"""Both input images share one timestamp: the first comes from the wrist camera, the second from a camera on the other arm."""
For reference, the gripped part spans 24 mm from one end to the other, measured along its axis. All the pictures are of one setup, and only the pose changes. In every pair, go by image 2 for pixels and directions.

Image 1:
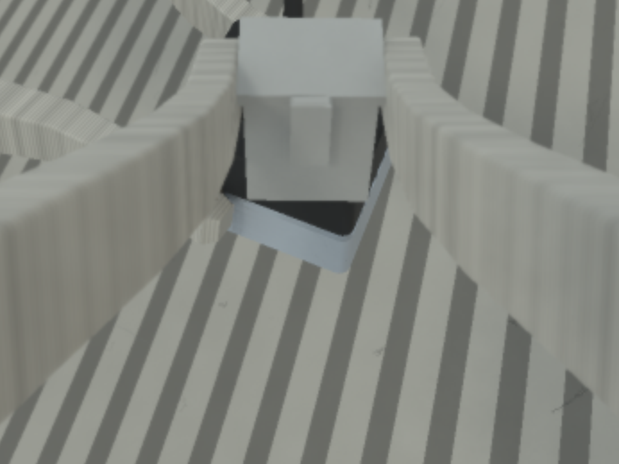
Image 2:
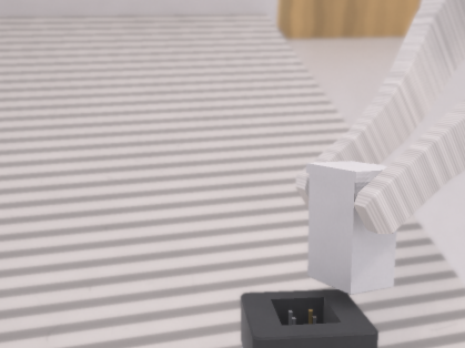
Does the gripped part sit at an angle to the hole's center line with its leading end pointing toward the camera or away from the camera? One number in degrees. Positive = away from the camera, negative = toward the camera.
0
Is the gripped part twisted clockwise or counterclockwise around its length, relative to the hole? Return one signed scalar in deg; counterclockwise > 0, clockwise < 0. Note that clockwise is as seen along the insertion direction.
+22
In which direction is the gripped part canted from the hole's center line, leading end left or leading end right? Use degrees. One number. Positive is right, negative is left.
0
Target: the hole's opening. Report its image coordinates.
(304,310)

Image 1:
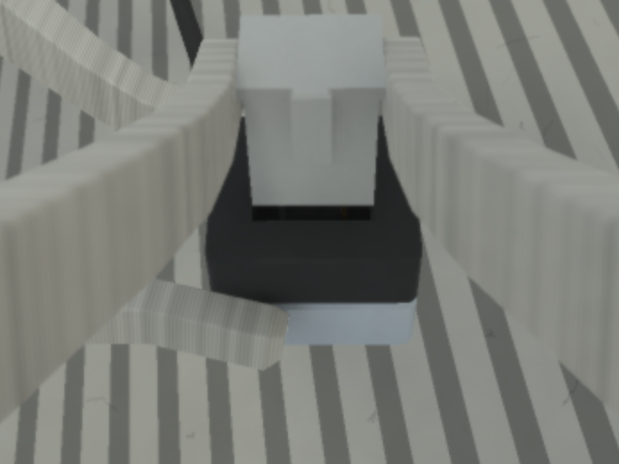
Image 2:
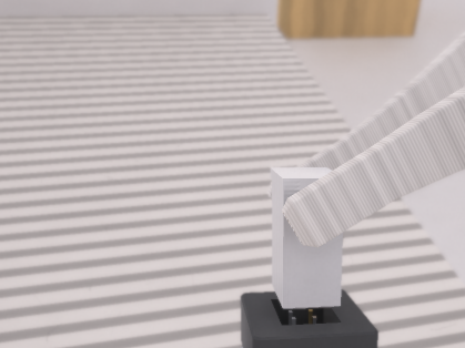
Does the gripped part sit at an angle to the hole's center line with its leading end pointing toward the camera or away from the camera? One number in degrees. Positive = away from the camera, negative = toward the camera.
0
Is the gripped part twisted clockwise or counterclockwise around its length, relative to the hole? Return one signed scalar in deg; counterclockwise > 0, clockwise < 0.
0
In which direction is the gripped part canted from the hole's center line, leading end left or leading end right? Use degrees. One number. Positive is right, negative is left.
0
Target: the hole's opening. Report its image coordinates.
(304,310)

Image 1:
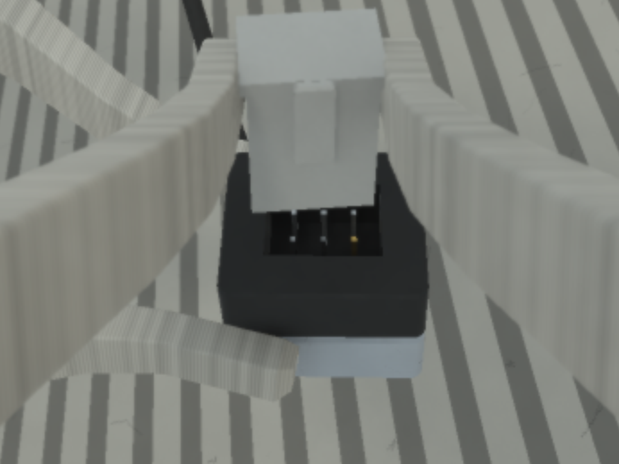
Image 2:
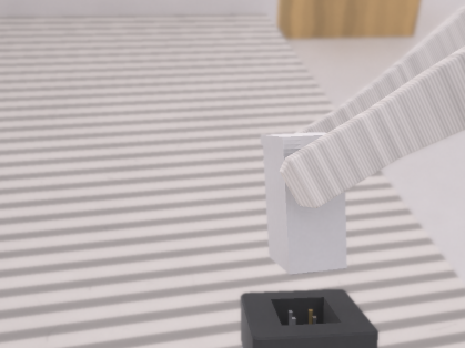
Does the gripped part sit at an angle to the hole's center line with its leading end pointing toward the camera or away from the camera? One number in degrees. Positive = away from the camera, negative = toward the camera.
-1
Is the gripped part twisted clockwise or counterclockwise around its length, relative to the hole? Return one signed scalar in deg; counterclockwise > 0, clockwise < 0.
+6
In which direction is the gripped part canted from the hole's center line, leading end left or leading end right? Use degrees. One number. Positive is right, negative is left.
+3
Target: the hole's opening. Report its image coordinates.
(304,310)

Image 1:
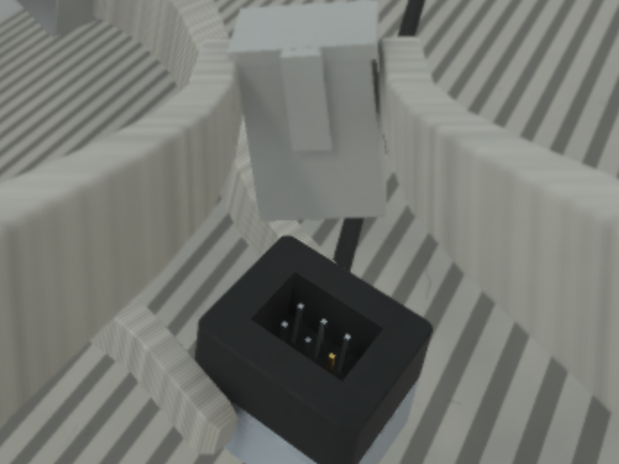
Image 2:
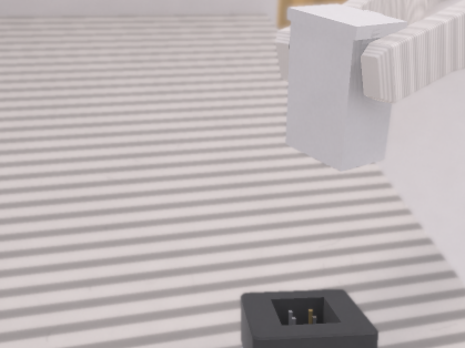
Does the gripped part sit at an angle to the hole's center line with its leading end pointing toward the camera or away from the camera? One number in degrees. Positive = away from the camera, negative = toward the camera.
+16
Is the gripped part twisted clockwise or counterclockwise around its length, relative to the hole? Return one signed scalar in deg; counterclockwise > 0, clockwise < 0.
+30
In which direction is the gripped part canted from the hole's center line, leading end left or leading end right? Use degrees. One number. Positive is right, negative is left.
-3
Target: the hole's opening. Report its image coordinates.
(304,310)

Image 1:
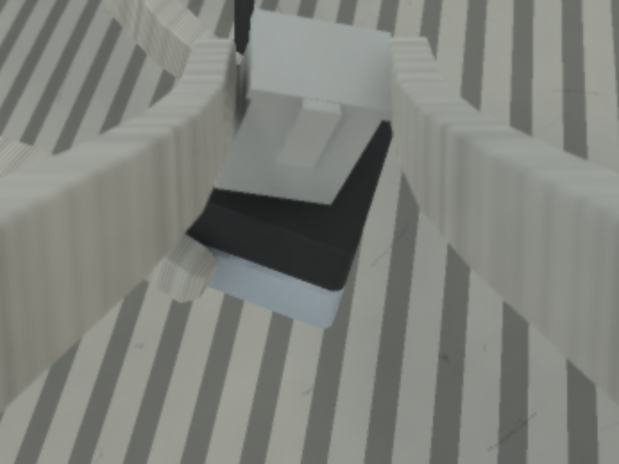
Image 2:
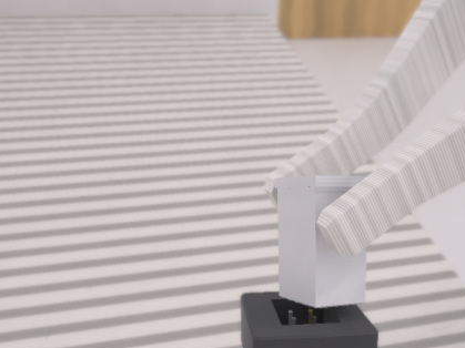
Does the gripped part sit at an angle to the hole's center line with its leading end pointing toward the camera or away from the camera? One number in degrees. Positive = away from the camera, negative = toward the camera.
-8
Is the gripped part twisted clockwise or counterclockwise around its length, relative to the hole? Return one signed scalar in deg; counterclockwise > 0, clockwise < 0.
+18
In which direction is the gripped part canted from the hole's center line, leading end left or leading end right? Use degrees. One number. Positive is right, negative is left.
+2
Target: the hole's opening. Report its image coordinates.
(304,310)
